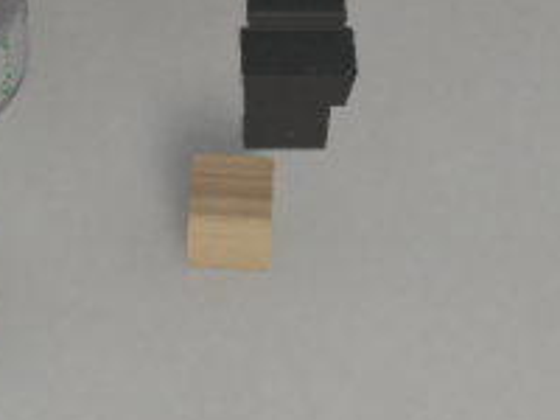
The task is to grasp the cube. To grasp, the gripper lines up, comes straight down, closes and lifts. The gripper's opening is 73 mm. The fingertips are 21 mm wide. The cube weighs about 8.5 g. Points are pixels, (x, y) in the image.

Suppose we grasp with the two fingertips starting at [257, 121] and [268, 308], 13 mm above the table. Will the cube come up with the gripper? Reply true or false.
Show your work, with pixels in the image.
Way in: clear.
The fingers overlap it by 11 mm from their tips.
Width at the pads: 24 mm
Once gripped, the pads press on it head-on.
Weight: about 8.5 g
Center of mass: [230, 212], 7 mm horizontally from the middle of where it's gripped
The pads can hold that.
Answer: true
